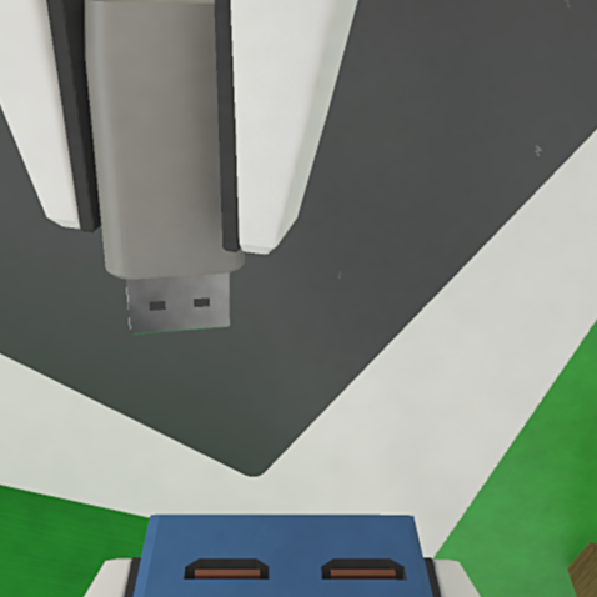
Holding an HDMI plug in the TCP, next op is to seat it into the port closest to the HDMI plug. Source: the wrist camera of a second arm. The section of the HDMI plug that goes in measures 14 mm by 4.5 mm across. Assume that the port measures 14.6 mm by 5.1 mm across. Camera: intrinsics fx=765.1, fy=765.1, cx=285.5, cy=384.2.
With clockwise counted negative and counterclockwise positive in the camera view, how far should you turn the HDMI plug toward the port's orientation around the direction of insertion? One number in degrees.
-13°

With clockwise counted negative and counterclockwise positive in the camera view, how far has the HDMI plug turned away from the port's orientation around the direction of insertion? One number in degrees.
+13°

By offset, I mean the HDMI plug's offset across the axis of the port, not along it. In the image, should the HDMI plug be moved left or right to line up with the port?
Right

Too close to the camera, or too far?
Too far.
